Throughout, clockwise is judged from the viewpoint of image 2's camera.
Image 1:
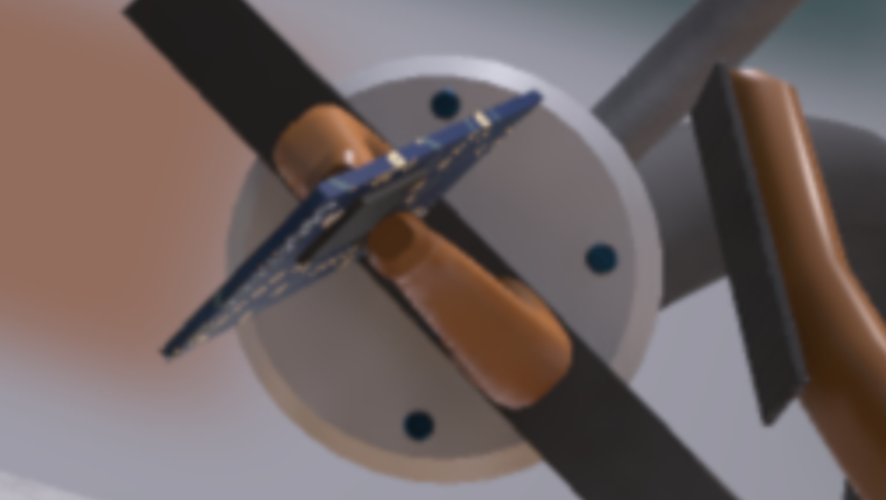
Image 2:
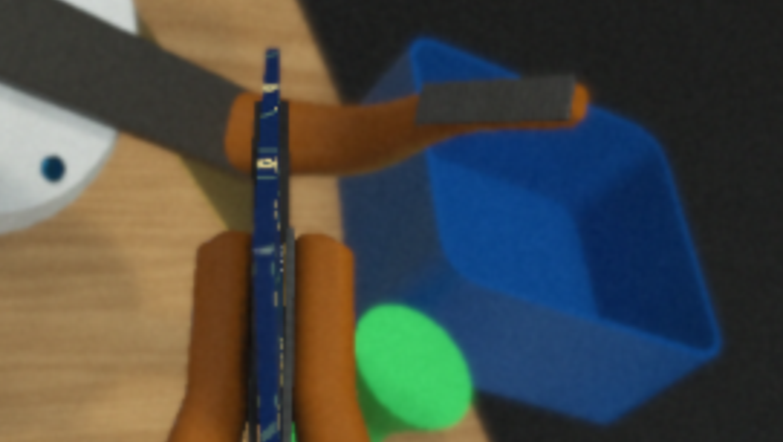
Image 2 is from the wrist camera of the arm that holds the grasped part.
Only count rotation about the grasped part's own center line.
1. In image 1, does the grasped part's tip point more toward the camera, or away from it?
toward
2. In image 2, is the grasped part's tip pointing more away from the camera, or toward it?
away
